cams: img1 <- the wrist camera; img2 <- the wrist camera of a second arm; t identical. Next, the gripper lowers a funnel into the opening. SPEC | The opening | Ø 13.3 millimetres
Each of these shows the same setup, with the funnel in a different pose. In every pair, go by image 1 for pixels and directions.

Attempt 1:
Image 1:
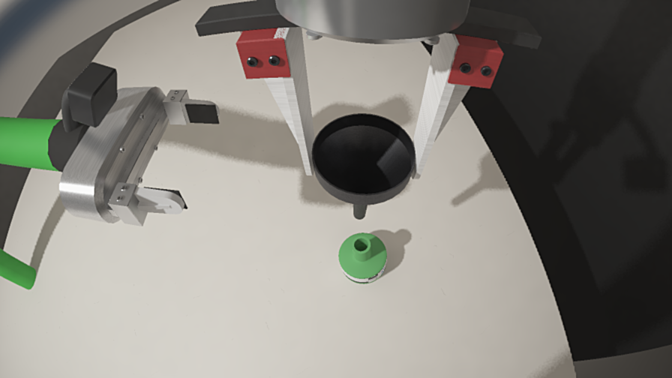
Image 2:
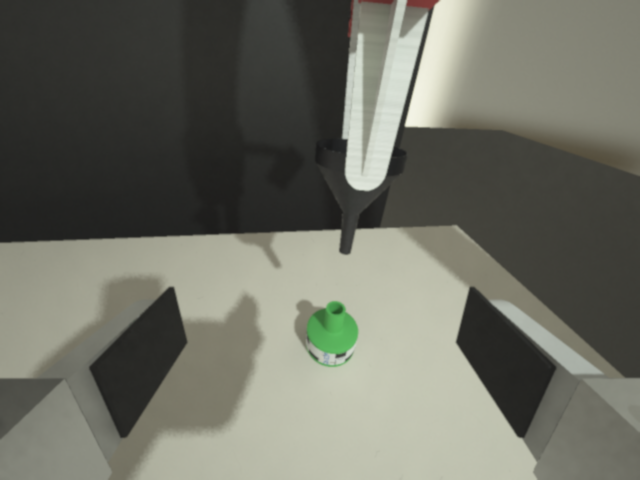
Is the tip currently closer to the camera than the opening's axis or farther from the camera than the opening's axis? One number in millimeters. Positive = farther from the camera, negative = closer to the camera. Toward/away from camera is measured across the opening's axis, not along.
0
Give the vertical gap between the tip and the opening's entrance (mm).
63

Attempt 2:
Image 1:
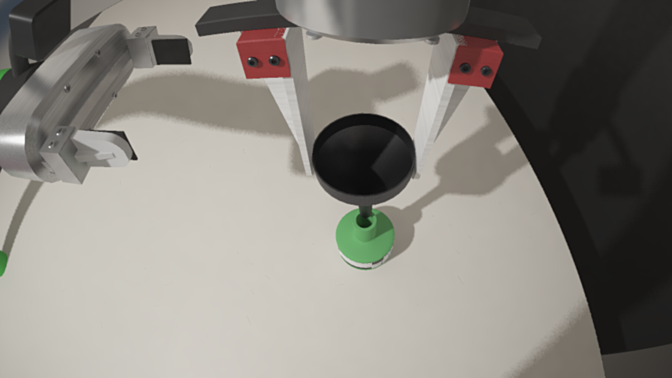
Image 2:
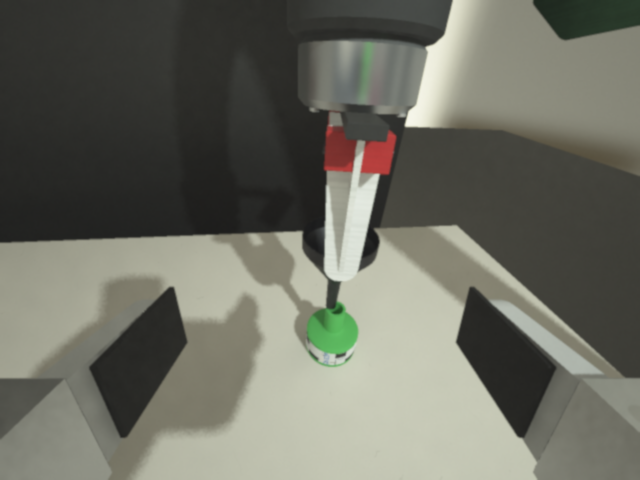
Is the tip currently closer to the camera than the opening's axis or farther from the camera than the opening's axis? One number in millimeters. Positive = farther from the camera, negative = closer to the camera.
5
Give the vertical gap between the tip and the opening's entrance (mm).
3

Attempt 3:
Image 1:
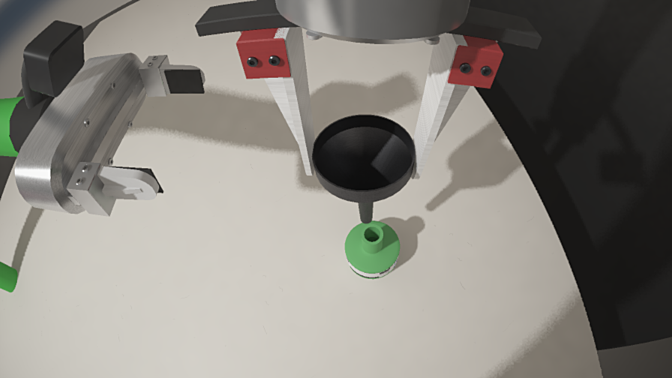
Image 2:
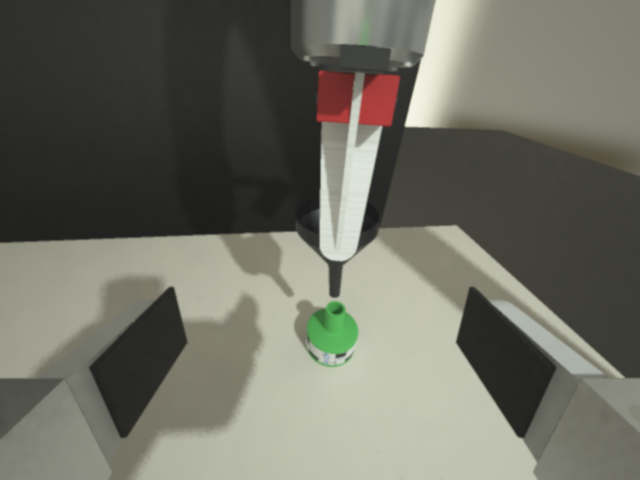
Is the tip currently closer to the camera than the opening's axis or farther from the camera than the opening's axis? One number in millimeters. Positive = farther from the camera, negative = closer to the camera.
4
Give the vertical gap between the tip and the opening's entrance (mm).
23

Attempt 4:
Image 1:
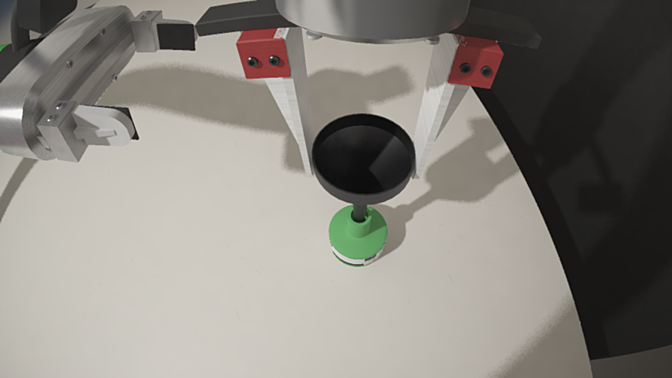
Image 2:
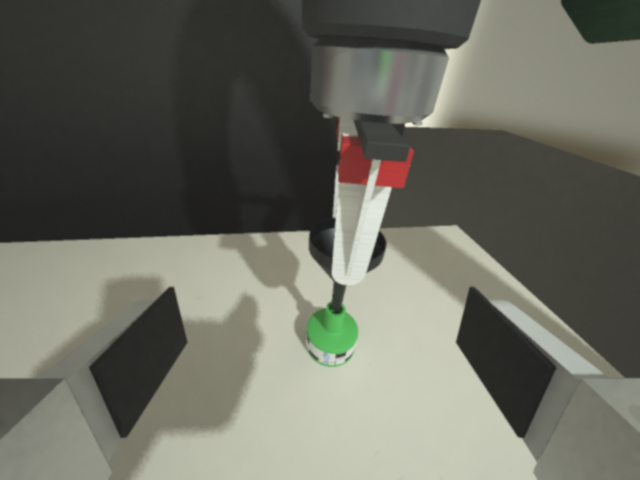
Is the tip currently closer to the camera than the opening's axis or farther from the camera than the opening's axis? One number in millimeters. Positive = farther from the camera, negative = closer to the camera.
0
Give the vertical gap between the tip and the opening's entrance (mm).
2

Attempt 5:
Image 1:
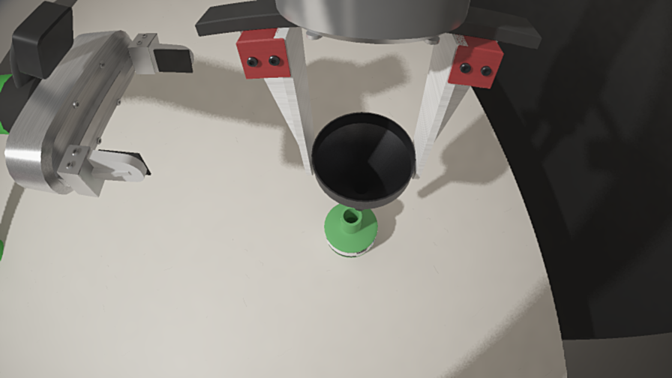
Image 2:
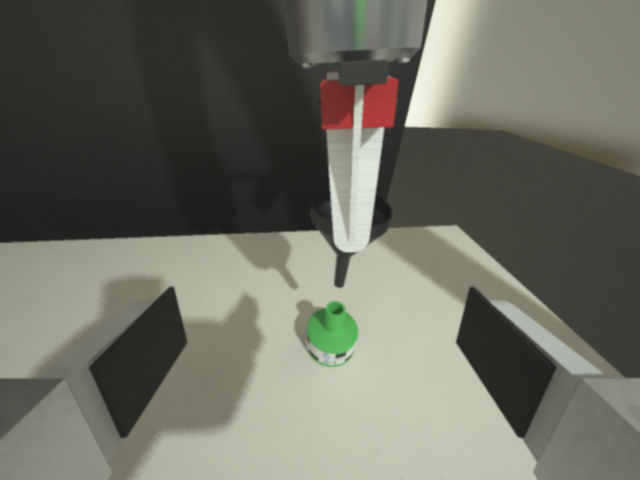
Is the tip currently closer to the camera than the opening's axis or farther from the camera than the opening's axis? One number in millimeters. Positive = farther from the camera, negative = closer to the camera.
0
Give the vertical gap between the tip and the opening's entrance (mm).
24

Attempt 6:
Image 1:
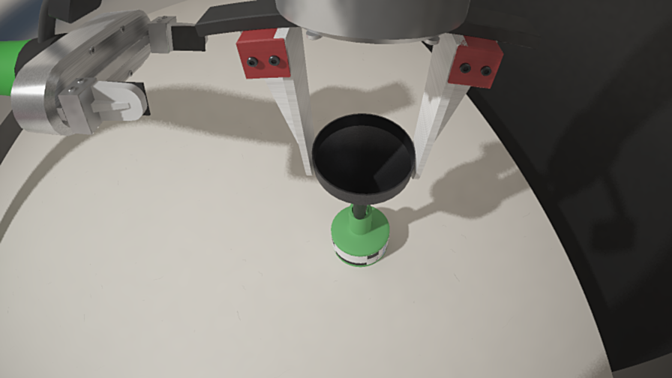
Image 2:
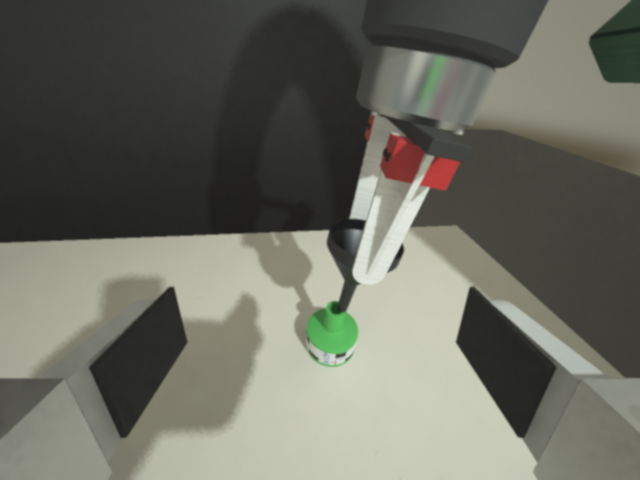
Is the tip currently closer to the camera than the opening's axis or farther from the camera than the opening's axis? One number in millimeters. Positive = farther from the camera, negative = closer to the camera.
-5
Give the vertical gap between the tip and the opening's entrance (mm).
2
